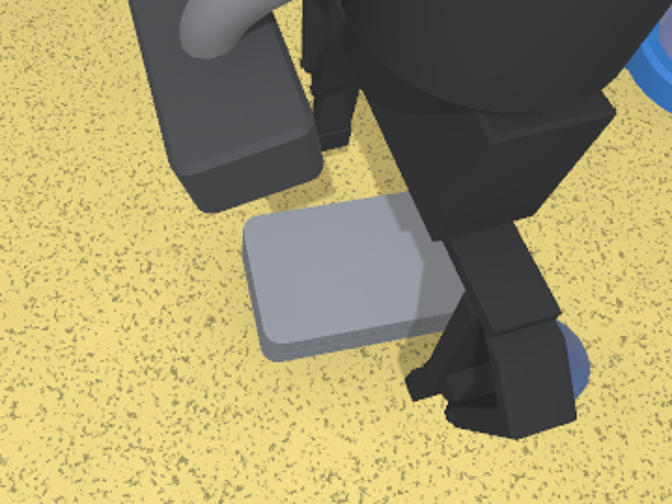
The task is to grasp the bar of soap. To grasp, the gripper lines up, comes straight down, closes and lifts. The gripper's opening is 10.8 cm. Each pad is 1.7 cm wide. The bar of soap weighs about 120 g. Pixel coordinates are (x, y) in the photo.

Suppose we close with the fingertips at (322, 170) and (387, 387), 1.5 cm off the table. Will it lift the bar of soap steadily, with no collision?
Yes.
